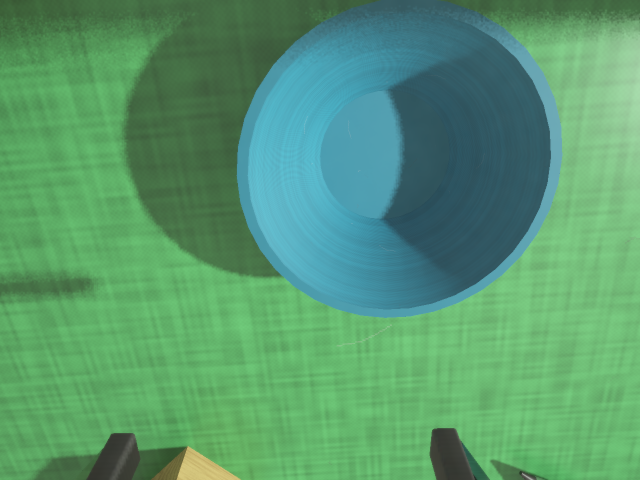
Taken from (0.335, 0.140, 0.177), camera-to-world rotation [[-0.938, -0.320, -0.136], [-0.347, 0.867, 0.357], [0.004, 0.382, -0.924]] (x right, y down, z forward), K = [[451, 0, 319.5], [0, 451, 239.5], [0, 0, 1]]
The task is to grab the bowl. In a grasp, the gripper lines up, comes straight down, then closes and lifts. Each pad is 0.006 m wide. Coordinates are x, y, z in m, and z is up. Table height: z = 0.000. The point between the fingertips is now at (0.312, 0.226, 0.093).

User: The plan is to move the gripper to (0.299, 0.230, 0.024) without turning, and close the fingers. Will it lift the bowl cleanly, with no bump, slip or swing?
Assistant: No.

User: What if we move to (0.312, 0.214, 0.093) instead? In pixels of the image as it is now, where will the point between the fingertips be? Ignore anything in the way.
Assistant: (300, 407)

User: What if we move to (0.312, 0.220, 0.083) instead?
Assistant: (294, 395)

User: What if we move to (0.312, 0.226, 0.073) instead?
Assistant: (289, 387)

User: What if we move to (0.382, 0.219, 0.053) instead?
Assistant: (83, 263)
